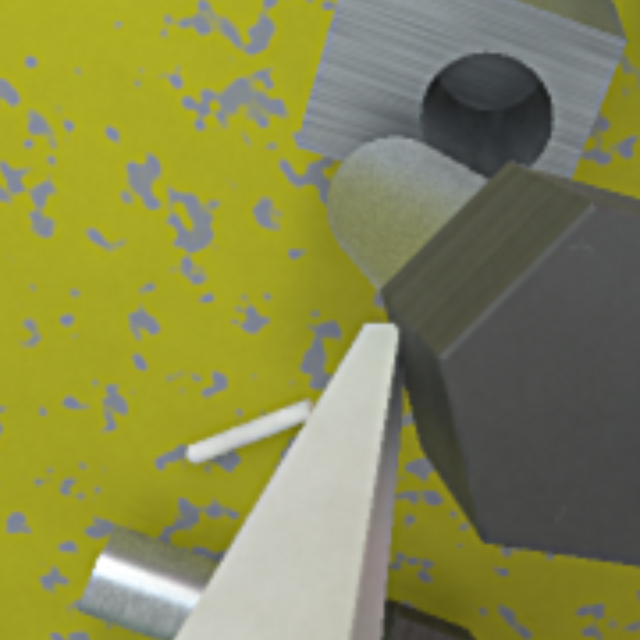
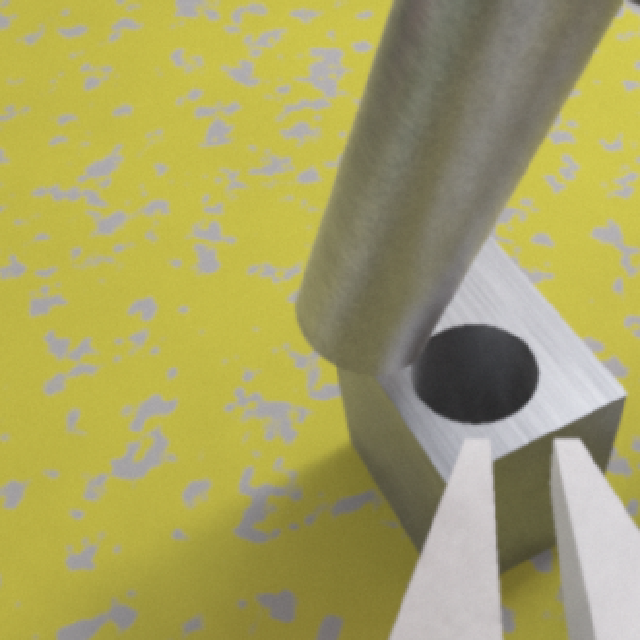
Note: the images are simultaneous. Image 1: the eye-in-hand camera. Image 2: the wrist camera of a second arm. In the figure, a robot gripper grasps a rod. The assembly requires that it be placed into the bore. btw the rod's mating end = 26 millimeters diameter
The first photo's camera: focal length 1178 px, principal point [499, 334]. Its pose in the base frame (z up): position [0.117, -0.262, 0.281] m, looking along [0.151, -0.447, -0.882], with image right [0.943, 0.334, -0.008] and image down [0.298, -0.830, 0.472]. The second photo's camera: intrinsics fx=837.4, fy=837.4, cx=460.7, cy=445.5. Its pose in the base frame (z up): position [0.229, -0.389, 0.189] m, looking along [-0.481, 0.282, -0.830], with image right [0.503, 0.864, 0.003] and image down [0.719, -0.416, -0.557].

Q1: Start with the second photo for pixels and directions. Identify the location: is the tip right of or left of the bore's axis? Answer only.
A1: Left
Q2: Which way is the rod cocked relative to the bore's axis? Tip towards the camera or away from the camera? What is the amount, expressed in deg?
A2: Away, 6 deg
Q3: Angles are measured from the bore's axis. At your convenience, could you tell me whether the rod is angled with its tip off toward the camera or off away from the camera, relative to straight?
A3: Away
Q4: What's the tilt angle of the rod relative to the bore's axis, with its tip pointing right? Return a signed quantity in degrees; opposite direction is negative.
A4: -20
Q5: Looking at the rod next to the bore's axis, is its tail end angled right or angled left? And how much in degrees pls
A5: Right, 20 deg
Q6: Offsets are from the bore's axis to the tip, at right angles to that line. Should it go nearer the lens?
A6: Yes
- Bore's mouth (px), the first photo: [487, 118]
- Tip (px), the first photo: [393, 205]
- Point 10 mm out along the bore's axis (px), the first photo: [486, 135]
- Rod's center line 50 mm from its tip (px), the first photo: [467, 265]
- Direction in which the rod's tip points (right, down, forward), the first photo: [-0.31, -0.29, 0.91]
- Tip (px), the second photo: [362, 318]
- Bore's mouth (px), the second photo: [475, 371]
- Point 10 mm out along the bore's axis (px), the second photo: [475, 339]
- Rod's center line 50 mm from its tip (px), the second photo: [454, 113]
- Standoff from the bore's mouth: 14 mm
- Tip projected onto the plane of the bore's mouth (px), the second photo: [369, 364]
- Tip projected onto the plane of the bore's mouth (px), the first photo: [399, 179]
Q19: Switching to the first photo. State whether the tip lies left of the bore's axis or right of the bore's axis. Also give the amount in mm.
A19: Left, 15 mm
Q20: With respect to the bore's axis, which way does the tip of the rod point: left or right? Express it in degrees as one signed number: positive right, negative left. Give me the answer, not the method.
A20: -16
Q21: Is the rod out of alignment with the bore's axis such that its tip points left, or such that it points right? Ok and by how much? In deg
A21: Left, 16 deg
